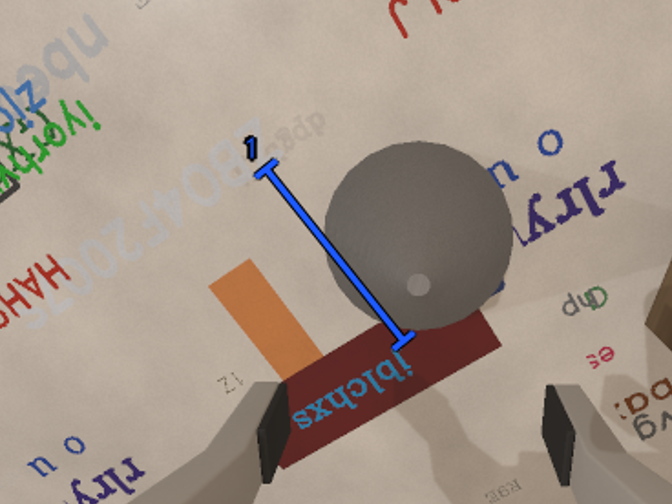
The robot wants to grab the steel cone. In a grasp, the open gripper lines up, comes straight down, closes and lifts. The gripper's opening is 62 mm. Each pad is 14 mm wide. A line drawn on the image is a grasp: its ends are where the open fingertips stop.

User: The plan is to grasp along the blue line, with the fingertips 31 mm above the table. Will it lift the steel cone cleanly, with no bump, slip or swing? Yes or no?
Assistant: No
